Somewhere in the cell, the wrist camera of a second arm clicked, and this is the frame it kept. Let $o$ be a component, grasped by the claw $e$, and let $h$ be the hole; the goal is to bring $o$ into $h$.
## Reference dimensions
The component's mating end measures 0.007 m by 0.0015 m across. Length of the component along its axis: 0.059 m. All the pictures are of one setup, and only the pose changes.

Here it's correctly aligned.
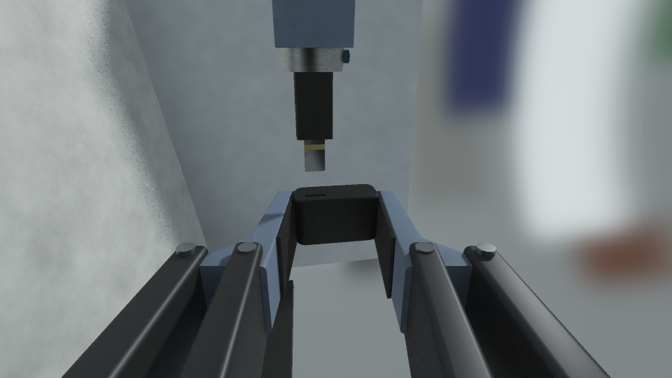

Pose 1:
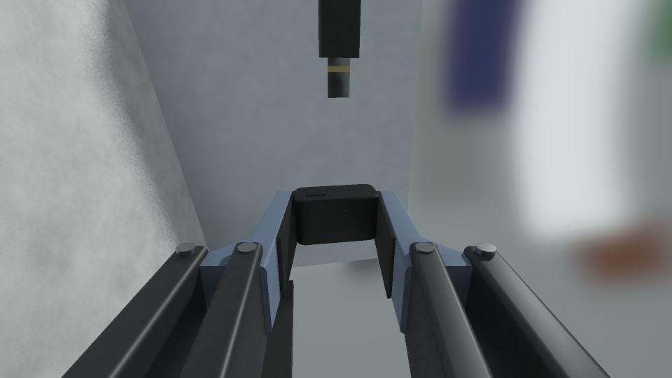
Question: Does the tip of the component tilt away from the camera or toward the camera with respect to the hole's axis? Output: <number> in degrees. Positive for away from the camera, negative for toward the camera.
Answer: 0.0
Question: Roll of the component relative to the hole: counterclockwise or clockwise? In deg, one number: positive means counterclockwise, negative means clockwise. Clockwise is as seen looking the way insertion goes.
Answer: -1.4
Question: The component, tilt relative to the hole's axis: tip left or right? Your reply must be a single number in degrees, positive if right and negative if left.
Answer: 0.0
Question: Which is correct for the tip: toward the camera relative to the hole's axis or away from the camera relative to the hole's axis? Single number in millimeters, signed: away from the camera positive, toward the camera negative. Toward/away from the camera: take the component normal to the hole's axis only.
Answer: 1
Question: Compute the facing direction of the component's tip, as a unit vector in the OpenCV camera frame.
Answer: [-0.01, 0.92, 0.39]
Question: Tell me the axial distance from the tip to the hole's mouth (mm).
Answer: 34 mm

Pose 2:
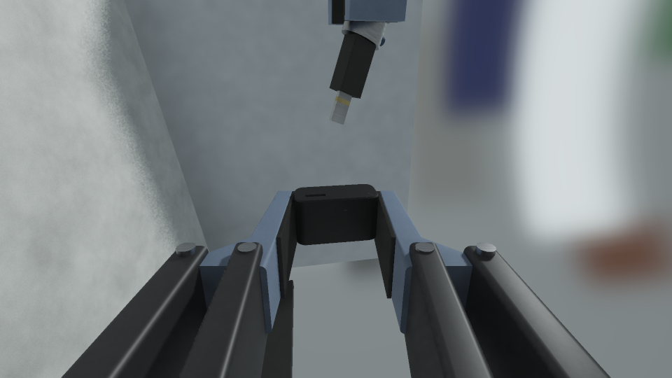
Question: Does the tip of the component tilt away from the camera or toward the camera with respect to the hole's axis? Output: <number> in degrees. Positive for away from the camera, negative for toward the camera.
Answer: -13.5
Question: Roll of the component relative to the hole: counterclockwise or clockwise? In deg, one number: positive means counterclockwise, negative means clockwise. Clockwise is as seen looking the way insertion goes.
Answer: 31.1
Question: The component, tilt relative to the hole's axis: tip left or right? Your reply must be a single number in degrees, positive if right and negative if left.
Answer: -16.8
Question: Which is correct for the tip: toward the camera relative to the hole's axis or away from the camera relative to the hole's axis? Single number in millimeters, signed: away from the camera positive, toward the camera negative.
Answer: 25
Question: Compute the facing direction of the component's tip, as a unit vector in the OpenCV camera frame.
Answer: [-0.29, 0.94, 0.15]
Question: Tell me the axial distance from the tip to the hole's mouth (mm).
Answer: 21 mm

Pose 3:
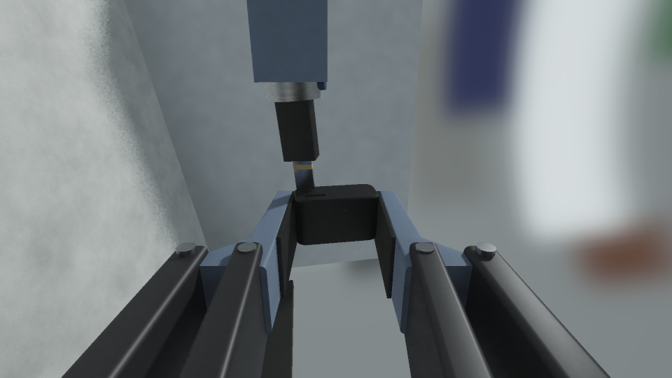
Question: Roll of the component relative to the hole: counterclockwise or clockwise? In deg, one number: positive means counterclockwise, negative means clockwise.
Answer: -19.1
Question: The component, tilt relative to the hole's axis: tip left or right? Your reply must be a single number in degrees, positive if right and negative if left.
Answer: 5.2
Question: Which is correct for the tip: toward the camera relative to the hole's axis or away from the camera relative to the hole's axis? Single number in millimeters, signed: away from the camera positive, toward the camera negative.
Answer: 6
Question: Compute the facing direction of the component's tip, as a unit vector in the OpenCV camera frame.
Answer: [0.08, 0.91, 0.40]
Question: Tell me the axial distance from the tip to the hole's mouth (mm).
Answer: 0 mm

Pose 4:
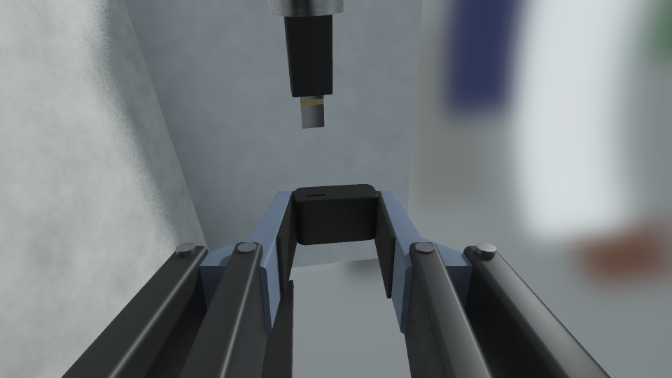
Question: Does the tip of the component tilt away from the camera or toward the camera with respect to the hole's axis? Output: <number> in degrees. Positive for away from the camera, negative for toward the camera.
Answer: 17.1
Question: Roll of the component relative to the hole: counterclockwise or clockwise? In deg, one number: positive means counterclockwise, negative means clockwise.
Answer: 1.7
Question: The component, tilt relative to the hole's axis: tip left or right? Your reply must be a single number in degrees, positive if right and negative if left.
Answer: 1.5
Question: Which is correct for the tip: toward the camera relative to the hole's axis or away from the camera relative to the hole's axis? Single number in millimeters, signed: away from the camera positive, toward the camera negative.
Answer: -4
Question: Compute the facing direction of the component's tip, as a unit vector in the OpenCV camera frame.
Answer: [0.00, 0.76, 0.65]
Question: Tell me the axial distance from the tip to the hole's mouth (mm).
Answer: 26 mm

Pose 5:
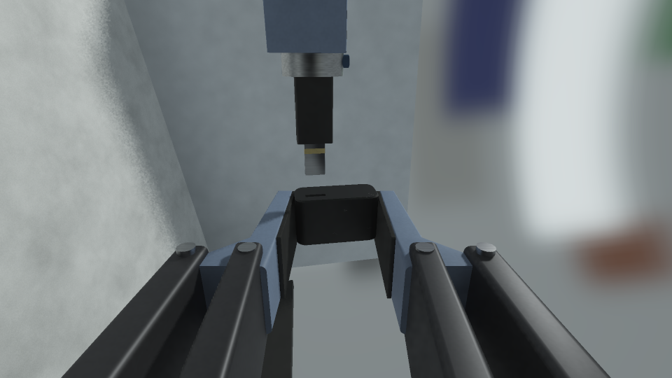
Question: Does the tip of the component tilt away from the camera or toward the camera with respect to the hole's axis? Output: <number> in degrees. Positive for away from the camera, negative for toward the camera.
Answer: -0.1
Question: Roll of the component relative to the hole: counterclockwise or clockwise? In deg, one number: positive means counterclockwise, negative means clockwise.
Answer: 0.0
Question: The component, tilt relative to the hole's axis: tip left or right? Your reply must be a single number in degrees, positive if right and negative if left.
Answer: 0.0
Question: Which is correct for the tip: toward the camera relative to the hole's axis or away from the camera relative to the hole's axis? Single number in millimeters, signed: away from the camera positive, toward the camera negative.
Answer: 0
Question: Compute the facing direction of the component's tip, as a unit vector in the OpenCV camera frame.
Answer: [-0.01, 0.92, 0.39]
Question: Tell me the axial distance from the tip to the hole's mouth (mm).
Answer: 8 mm

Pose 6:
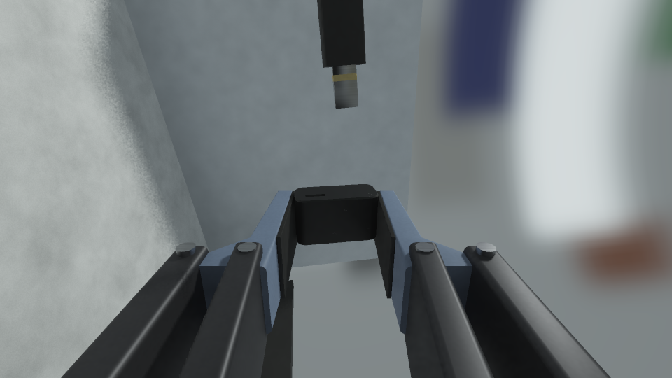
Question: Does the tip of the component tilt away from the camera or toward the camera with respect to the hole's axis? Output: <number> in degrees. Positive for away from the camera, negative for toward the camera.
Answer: -5.0
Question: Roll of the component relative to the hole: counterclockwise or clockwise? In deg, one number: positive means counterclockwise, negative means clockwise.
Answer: -0.5
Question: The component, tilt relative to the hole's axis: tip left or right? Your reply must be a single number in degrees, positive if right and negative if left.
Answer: 4.8
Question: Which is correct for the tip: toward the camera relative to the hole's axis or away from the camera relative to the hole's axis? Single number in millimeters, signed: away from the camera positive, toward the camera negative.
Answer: -7
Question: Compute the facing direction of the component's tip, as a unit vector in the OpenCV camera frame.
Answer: [0.08, 0.95, 0.31]
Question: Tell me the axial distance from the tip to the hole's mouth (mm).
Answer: 32 mm

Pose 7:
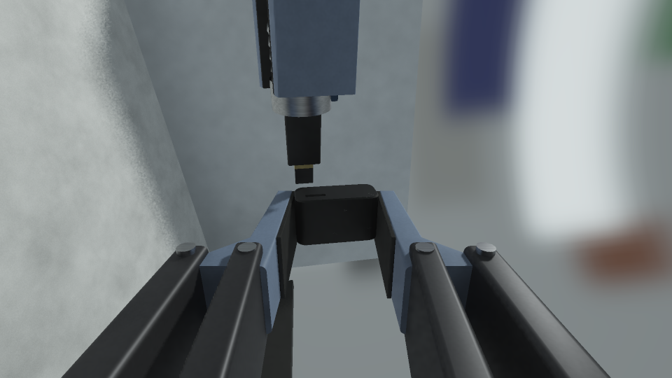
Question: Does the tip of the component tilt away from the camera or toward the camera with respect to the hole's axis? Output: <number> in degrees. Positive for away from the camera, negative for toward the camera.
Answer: 21.0
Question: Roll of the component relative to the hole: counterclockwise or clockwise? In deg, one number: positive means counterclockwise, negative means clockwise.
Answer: 0.3
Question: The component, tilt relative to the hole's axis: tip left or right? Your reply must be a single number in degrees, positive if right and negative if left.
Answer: -0.7
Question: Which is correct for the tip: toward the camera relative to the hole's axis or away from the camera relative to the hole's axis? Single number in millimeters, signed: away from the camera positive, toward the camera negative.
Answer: 12
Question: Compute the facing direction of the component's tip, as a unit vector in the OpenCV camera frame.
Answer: [-0.05, 0.72, 0.69]
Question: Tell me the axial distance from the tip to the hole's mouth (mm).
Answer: 0 mm
